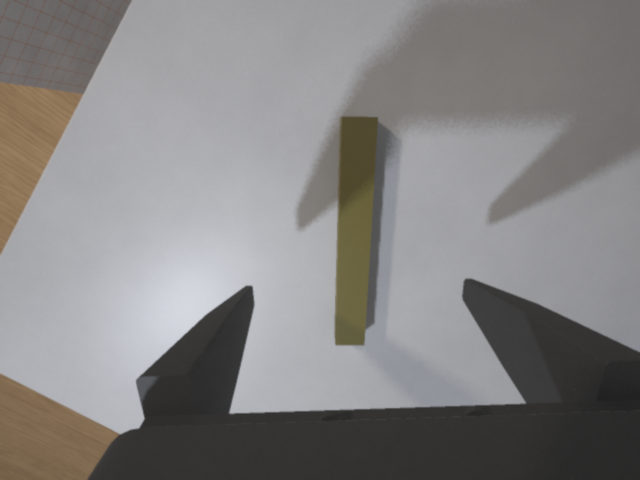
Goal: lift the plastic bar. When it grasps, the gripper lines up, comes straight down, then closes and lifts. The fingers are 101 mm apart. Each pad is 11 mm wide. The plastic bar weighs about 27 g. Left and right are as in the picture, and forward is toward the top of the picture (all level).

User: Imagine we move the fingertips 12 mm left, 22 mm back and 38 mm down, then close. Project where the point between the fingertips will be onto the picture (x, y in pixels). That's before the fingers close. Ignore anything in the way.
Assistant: [330, 295]

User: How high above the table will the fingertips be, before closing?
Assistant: 3 mm

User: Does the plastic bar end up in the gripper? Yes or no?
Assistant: Yes
